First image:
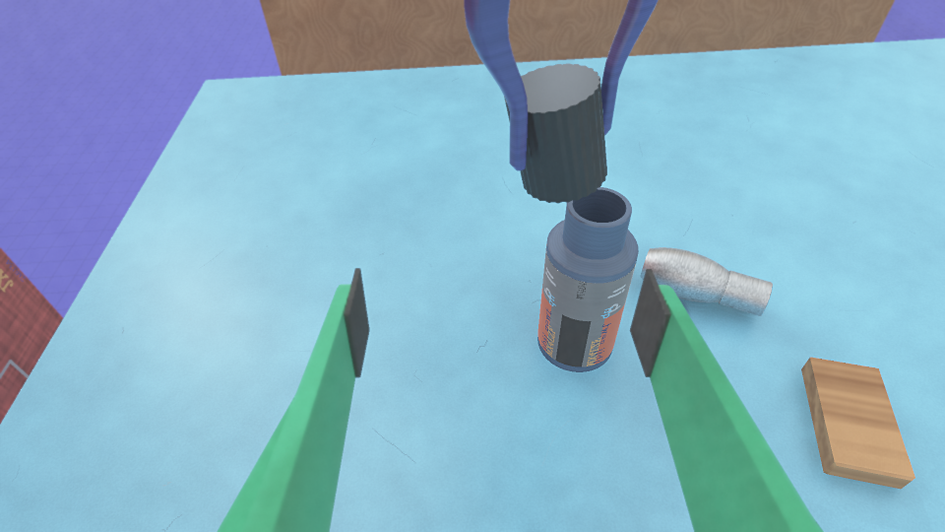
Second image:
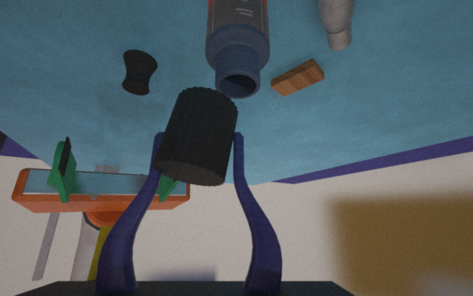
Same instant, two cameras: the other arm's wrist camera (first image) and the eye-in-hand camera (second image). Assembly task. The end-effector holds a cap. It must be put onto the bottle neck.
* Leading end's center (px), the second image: (208, 108)

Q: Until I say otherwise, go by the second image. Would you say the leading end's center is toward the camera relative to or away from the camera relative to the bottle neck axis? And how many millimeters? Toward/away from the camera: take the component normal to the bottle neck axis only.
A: Toward, 4.1 mm

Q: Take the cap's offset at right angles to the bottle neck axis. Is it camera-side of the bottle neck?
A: Yes.
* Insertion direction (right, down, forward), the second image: [0.00, -0.95, 0.32]
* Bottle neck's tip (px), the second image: (237, 86)
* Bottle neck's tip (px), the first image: (599, 205)
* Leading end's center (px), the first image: (564, 176)

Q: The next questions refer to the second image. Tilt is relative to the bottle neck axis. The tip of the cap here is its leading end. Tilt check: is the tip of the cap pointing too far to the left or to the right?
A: right

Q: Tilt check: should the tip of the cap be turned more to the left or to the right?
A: left
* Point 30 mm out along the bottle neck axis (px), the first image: (613, 128)
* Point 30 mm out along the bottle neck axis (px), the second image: (237, 145)
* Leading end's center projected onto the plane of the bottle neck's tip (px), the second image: (209, 80)
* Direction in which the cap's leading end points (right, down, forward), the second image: [0.17, -0.89, 0.43]
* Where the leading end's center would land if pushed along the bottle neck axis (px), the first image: (560, 211)
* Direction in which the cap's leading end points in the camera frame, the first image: [0.23, 0.69, 0.68]

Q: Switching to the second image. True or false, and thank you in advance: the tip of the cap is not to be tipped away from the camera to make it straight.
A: True
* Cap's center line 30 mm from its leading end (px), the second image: (189, 172)

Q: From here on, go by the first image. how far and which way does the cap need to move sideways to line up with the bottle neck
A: 12.7 mm right
